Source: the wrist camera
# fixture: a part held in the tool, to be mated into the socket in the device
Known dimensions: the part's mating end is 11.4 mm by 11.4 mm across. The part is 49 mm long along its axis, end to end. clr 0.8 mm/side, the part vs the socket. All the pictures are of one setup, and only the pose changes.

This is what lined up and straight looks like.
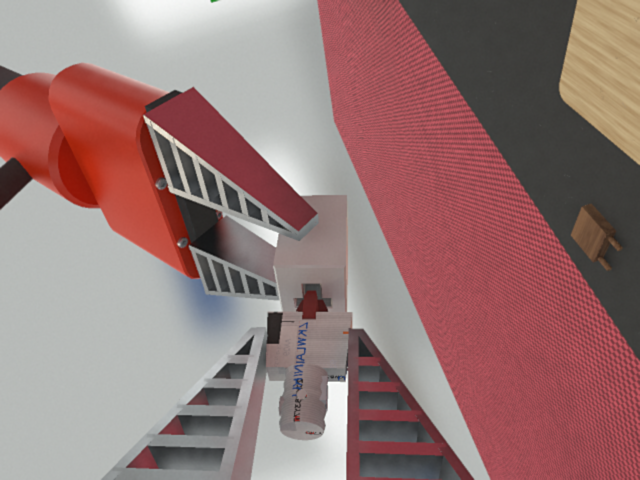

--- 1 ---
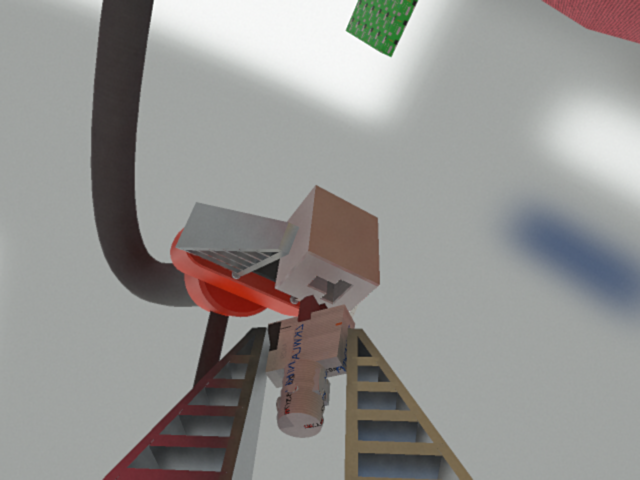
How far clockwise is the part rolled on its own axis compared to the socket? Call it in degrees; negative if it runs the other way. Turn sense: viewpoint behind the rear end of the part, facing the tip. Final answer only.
34.5
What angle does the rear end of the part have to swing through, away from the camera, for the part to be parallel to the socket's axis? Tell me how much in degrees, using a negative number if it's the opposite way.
6.8
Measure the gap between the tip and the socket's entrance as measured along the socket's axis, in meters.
0.0068 m

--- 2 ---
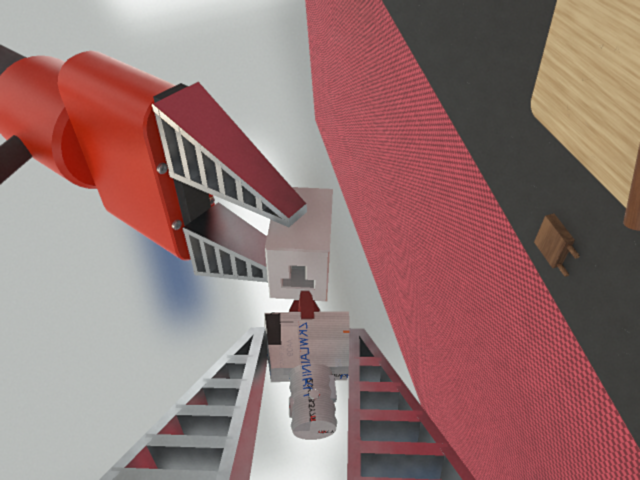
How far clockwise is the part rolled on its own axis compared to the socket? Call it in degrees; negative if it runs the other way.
4.0
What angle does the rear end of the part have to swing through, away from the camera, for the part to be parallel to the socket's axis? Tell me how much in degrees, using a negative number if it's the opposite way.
1.0
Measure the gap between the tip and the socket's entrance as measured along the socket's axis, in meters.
0.0177 m

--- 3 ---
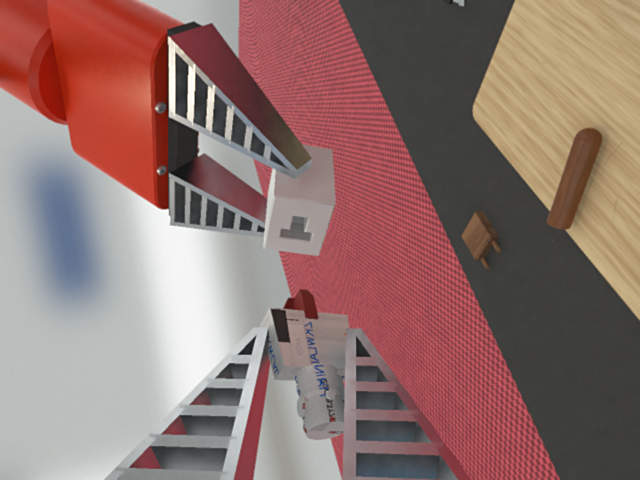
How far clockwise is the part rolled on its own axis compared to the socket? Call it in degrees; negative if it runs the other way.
11.2
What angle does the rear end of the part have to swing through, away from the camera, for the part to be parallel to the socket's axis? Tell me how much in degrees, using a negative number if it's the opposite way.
-1.4
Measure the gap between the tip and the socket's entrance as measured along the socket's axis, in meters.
0.0361 m

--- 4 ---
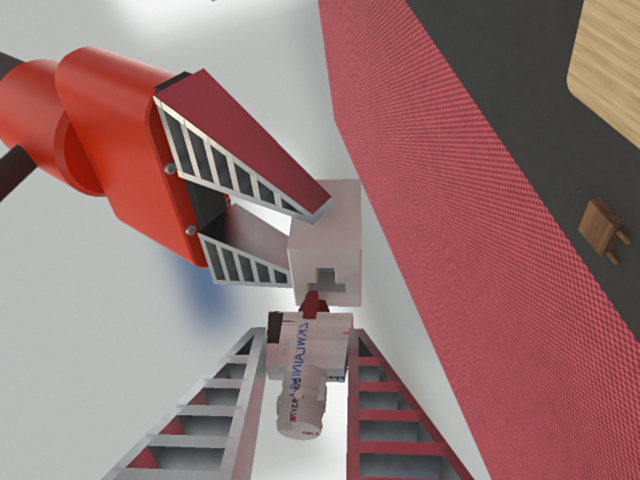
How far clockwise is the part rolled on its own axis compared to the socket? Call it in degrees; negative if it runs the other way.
-1.4
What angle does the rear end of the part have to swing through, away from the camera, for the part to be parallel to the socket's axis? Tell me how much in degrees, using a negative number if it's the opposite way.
-0.2
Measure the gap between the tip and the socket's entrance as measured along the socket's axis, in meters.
0.0017 m

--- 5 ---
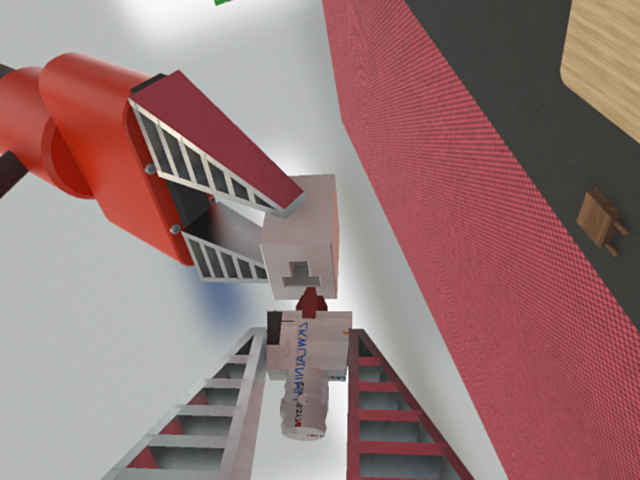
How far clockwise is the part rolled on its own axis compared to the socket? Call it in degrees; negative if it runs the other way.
2.1
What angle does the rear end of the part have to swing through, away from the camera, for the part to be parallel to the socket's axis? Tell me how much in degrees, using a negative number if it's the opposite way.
-5.8
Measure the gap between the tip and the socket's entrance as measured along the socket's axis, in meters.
0.0047 m

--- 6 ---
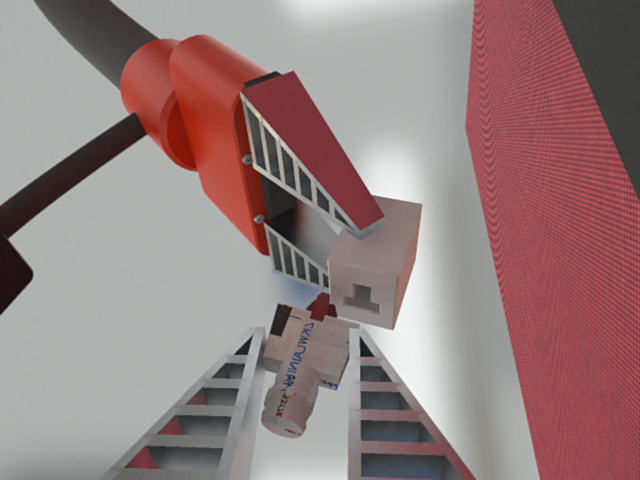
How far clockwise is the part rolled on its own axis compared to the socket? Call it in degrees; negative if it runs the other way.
6.9
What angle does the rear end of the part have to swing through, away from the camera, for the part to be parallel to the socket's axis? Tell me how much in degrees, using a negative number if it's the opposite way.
3.0
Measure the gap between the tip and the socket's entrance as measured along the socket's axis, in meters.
0.0033 m
